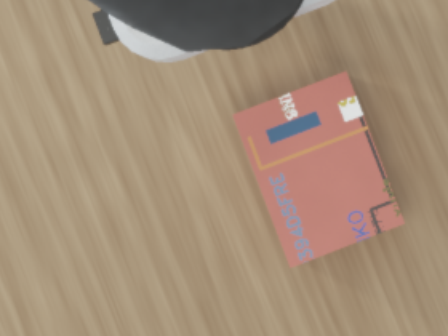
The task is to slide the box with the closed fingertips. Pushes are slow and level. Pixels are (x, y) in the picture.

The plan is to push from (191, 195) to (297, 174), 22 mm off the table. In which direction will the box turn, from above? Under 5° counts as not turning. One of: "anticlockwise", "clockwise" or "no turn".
no turn
